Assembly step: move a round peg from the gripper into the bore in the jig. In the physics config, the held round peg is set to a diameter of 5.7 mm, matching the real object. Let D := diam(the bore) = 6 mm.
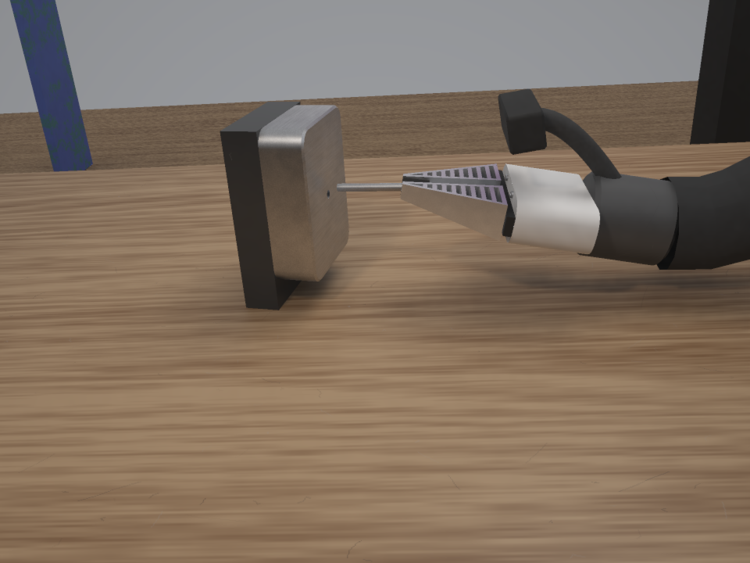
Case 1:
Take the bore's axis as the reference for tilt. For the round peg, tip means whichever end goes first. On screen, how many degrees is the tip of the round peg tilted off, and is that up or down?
2°, down
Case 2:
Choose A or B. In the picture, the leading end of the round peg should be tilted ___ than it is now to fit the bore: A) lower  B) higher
B
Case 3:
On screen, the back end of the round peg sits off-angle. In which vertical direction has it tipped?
Up
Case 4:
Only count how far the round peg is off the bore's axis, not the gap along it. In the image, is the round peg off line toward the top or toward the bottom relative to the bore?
Toward the top
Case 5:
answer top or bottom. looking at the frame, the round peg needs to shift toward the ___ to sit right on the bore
bottom
